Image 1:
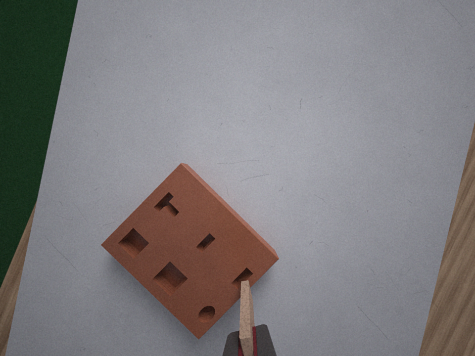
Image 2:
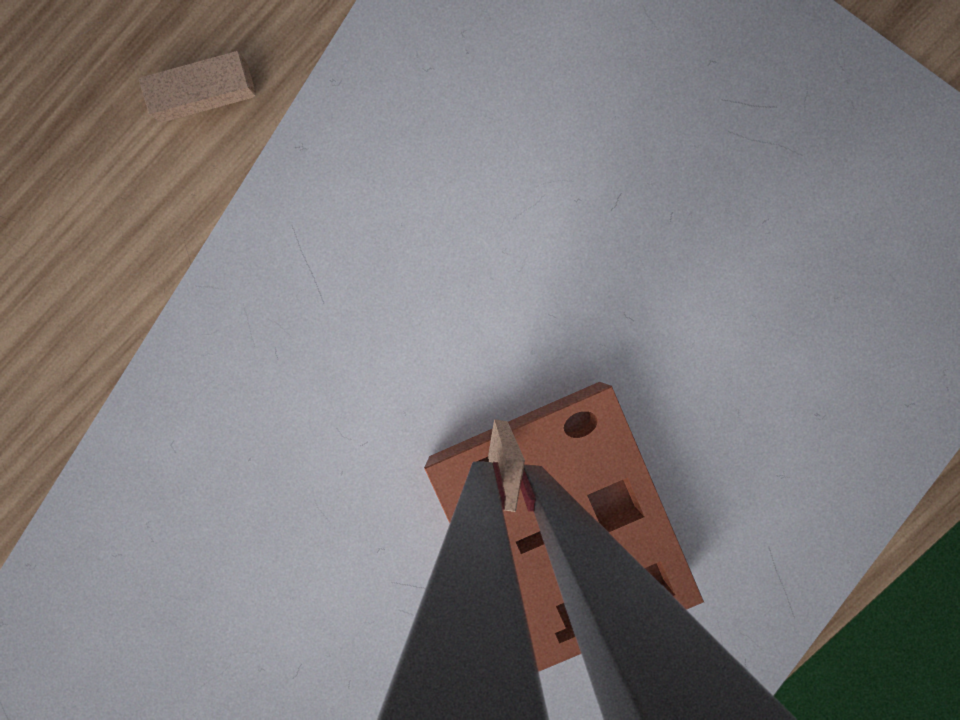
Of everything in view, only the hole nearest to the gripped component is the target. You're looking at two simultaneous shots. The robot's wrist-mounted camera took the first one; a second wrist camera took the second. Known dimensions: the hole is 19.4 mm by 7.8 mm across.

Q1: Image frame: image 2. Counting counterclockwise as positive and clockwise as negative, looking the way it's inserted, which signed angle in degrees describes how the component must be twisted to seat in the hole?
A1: -56.8°
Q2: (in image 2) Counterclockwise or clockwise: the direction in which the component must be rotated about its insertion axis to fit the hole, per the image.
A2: clockwise
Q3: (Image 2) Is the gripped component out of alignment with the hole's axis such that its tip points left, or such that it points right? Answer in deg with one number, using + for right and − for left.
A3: -1.7
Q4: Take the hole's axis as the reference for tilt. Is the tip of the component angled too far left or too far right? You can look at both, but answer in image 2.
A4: Too far left
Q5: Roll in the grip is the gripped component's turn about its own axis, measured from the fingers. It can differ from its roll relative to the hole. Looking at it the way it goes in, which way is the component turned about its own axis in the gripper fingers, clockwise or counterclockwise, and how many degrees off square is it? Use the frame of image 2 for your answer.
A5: 4.7° clockwise
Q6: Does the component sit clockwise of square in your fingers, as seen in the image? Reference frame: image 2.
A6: Yes
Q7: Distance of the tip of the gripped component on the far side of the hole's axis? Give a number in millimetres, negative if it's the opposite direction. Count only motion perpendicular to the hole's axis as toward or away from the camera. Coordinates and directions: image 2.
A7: -11.1
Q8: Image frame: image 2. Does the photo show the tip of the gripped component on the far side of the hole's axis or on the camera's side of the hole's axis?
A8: camera's side
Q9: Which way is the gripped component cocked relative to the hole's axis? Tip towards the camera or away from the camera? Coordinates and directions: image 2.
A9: towards
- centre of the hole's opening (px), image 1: x=242, y=278
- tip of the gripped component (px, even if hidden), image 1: x=247, y=290
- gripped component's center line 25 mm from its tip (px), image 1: x=247, y=314
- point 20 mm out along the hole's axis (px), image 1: x=242, y=294
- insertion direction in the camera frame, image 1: [0.00, -0.01, 1.00]
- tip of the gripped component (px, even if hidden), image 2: x=497, y=438
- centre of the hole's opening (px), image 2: x=497, y=460
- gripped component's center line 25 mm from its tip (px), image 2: x=502, y=456
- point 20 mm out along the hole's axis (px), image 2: x=500, y=476
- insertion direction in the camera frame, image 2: [0.00, -0.05, 1.00]
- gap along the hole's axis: 0.4 mm
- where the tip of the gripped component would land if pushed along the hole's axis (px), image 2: x=497, y=437
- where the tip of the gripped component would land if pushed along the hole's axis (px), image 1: x=246, y=290
